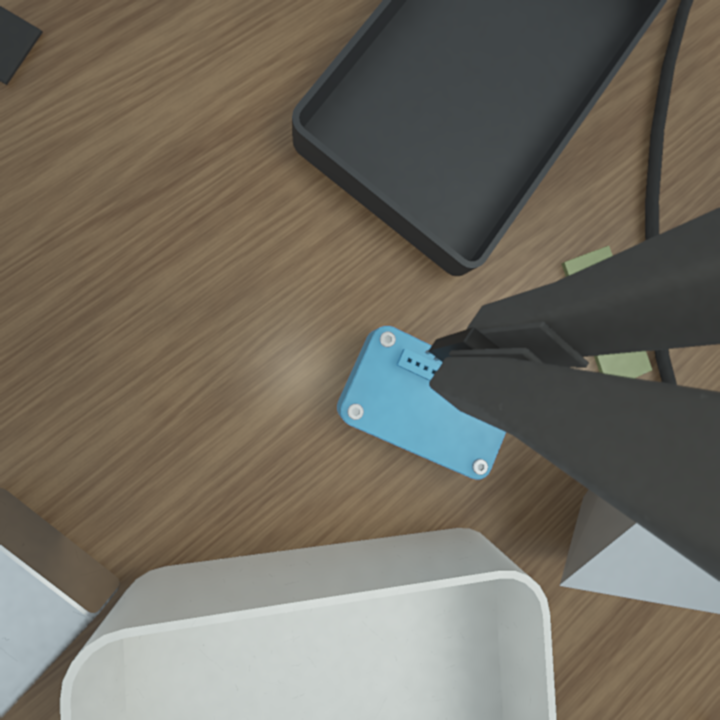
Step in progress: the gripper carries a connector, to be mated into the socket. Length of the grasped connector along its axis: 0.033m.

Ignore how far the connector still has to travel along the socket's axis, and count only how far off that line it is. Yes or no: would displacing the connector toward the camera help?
No
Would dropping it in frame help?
Yes
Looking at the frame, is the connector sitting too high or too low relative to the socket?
Too high
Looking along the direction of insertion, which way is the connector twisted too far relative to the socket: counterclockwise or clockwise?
clockwise
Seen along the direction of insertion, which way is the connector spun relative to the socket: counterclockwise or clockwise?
It's spun clockwise.
